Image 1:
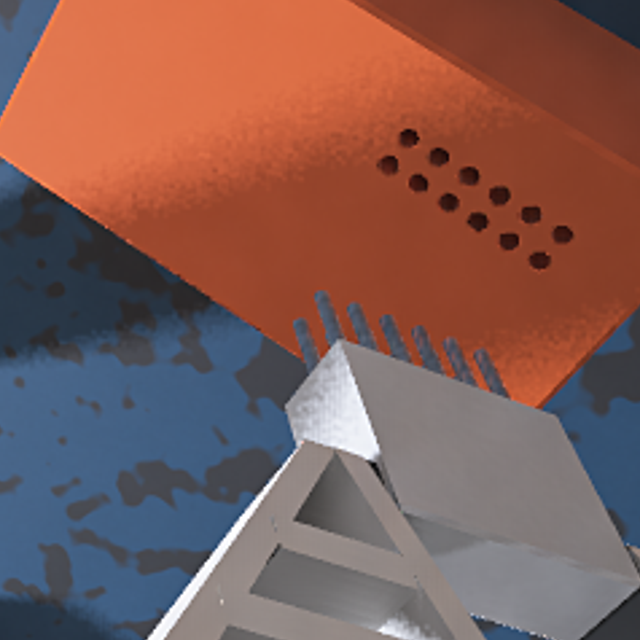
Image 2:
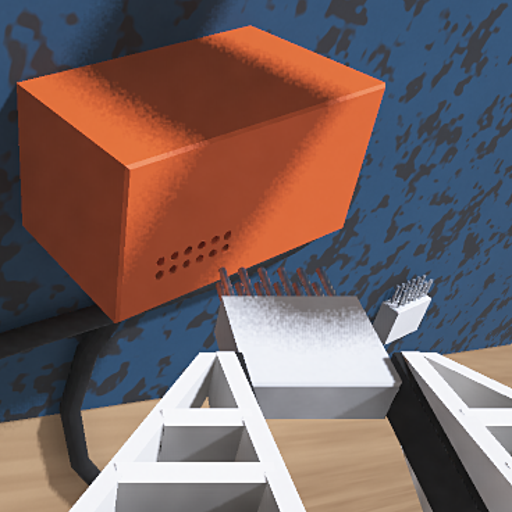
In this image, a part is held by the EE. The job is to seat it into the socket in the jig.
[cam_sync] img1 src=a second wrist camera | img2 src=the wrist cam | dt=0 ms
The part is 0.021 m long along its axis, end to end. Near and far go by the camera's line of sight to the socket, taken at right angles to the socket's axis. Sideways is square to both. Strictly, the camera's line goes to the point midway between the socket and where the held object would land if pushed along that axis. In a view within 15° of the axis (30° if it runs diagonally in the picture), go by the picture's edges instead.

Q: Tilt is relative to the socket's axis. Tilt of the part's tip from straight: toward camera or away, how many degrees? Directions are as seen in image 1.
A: Toward, 6.7°

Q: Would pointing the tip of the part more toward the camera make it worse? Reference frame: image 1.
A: Yes

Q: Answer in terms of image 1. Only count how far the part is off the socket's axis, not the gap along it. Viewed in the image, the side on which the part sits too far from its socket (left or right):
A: Left

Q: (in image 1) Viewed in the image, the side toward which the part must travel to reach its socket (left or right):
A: Right

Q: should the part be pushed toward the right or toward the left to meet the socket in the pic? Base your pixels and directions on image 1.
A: toward the right

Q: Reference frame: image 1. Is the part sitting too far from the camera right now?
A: Yes

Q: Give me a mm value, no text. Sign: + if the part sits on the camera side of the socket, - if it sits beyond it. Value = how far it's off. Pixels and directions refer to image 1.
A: -6

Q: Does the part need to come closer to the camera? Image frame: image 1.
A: Yes.

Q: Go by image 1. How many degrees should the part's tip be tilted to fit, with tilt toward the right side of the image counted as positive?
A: 28.7°
